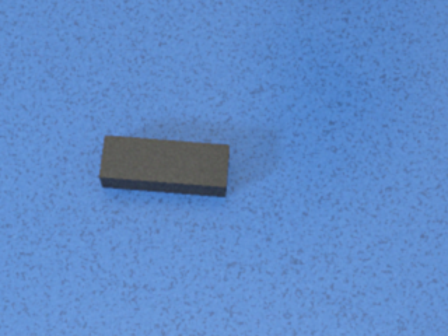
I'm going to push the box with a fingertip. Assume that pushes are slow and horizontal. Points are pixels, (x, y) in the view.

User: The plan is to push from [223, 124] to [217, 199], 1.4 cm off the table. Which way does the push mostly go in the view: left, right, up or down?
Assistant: down

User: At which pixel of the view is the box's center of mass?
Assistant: [165, 166]

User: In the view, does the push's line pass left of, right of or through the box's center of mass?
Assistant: Right of it

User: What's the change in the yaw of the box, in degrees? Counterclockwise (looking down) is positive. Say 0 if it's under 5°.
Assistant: -45
